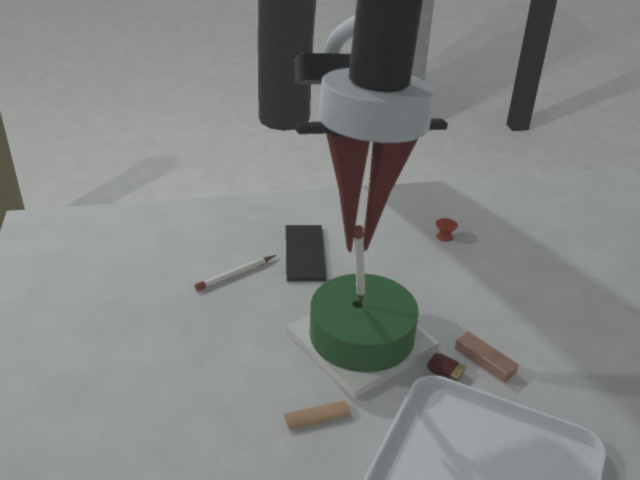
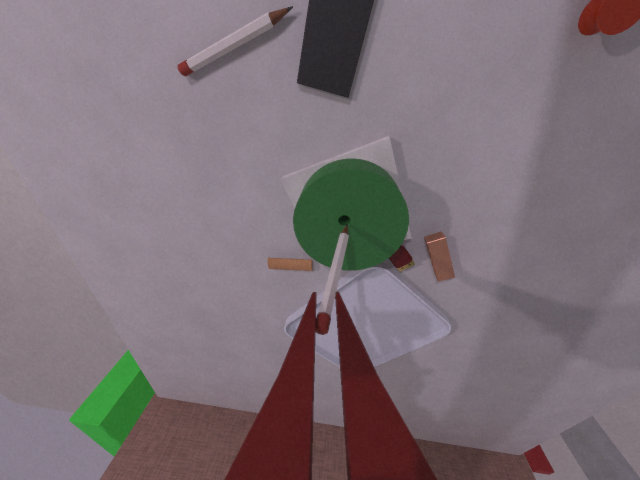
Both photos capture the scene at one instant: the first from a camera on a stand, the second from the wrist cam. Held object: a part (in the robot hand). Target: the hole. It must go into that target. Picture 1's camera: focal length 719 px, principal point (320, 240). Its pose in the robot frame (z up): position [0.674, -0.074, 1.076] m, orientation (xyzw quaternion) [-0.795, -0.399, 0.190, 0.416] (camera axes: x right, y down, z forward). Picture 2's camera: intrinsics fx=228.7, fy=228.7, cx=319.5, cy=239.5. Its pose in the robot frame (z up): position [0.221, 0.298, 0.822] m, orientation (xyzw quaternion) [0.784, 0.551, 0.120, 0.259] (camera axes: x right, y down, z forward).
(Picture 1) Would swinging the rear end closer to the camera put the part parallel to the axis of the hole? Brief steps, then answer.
If it were straight, the part would be seen about 50° from end-on
It's seen about 39° from end-on
Its rear end leans 50 - 39 = 11° closer to the camera, so its leading end points farther from the camera
Final answer: no

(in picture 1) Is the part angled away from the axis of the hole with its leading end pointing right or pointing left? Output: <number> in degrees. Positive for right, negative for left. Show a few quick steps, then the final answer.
Leading end at (361, 304)
50 mm back along its center line: (359, 267)
If it were straight, that would be at (364, 260)
The difference has a component of 4.4 px left
At about 1.16 px/mm, that's 4.4 / 1.16 = 3.8 mm
Its rear end leans asin(3.8 / 50) = 4° that way, so its leading end points right
Final answer: +4

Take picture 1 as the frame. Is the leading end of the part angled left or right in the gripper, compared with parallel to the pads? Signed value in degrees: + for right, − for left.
+13
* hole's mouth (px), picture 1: (357, 303)
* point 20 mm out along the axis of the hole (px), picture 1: (359, 286)
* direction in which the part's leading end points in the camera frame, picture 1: [0.07, 0.70, 0.71]
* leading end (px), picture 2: (347, 224)
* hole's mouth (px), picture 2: (344, 221)
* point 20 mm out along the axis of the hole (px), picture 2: (344, 233)
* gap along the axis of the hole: 1.2 mm
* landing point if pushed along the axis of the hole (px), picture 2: (347, 223)
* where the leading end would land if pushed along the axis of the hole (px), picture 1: (361, 305)
